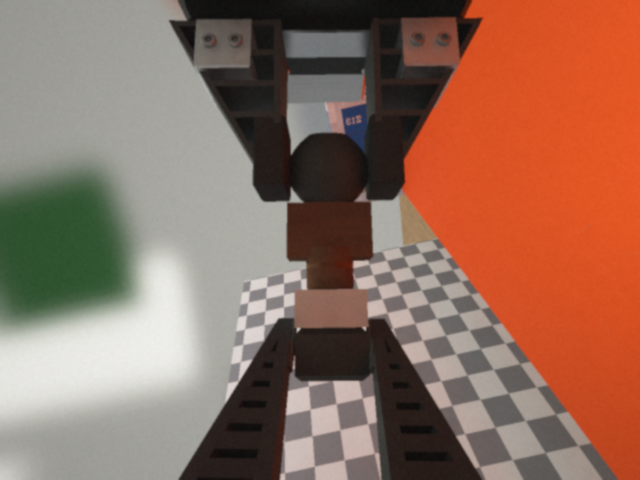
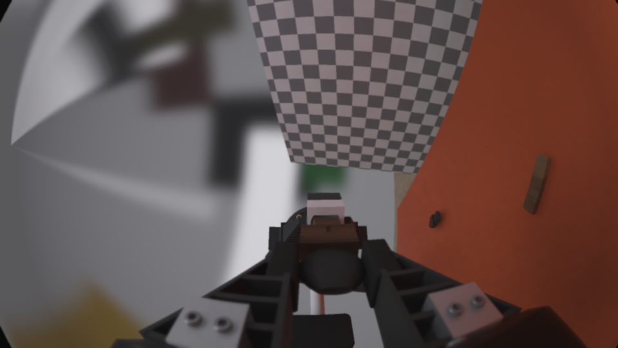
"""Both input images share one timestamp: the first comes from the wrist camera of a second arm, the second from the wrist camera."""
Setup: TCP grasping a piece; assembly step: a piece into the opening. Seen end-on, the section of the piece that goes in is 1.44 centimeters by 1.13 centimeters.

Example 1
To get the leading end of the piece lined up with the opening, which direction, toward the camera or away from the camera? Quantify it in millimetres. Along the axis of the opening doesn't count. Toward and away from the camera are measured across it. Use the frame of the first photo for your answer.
0.0 mm

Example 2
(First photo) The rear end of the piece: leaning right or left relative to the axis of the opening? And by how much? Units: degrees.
0.0 degrees

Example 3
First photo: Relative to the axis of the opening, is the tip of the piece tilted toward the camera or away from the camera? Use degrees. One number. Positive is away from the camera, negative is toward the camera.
0.0

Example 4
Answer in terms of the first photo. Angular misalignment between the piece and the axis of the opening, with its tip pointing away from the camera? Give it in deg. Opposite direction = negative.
0.0
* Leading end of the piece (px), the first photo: (330, 289)
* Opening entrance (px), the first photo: (330, 291)
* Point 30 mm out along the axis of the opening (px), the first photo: (328, 195)
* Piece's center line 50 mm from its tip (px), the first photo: (327, 135)
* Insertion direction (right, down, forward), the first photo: [0.01, 0.98, -0.19]
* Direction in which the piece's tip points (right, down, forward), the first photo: [0.01, 0.98, -0.19]
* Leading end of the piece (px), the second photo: (325, 224)
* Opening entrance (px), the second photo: (325, 223)
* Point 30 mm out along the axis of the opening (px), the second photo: (330, 256)
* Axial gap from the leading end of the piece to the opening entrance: 0.6 mm
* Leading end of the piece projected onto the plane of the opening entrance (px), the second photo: (325, 223)
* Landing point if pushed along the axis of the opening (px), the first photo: (330, 291)
